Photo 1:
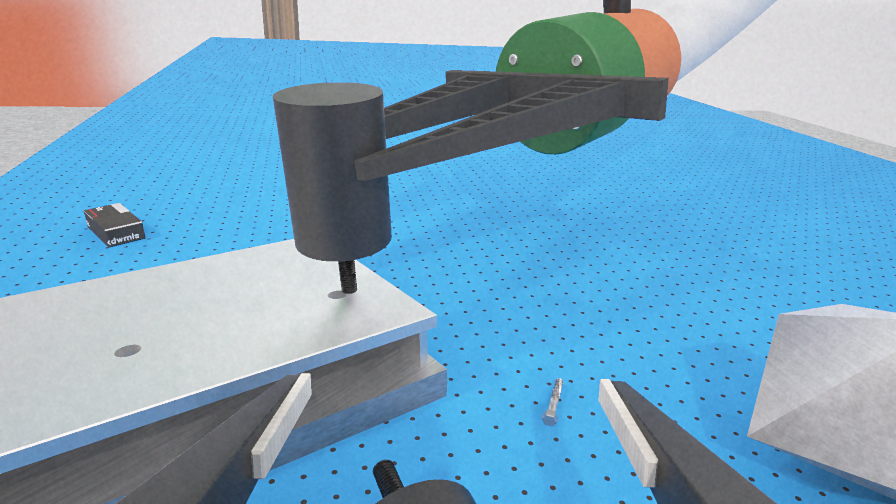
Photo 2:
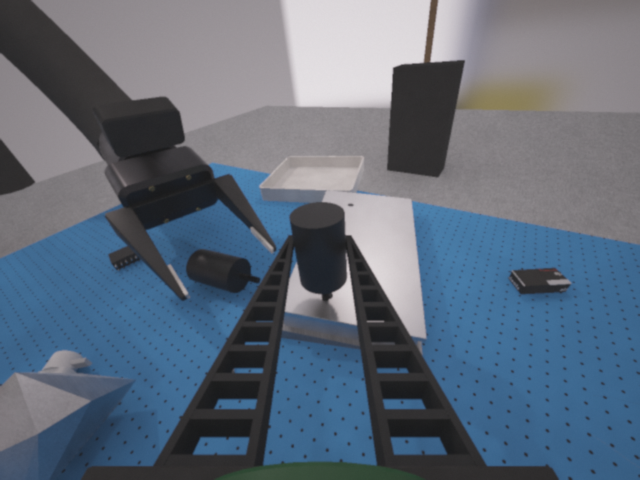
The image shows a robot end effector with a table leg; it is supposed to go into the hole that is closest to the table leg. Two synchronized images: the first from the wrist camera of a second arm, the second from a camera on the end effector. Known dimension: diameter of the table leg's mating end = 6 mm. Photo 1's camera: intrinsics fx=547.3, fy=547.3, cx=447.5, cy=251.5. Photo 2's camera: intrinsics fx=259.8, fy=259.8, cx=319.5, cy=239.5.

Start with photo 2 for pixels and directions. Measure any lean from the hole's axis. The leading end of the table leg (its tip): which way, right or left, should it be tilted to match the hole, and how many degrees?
Left, 5°
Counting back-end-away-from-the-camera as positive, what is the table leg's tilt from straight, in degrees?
5 degrees
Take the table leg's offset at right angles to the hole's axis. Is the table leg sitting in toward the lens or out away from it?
in
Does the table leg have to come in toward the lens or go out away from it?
out
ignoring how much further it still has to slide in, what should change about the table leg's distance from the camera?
make it farther
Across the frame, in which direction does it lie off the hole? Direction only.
left
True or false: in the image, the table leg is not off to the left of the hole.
False
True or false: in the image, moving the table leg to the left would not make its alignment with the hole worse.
False
